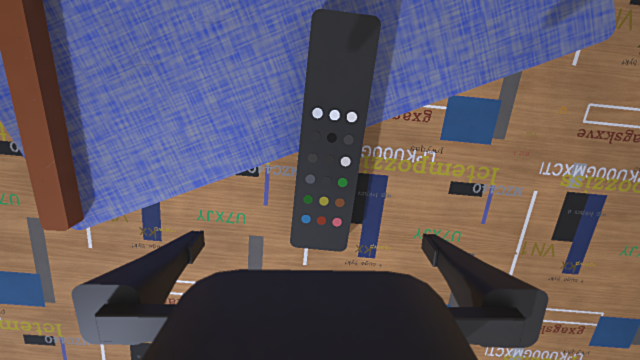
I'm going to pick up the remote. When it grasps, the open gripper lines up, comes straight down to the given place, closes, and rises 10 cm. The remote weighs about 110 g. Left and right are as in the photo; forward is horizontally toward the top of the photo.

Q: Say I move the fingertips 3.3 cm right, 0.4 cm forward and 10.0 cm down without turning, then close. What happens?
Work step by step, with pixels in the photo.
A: Open fingertips: (289, 173) and (424, 175)
Their height above the table: 0.5 cm
Way in: clear.
The fingers overlap it by 1.4 cm from their tips.
Width at the pads: 4.5 cm
Once gripped, the pads press on it about 5° from head-on.
Weight: about 110 g
Center of mass: (330, 141), 2.7 cm horizontally from the middle of where it's gripped
The pads can hold that.
Answer: It's held firmly, and lifts cleanly.

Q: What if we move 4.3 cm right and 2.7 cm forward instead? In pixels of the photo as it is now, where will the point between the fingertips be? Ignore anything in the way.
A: (406, 185)

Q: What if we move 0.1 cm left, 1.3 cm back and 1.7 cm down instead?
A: (313, 246)

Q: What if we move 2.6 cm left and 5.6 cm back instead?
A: (265, 335)
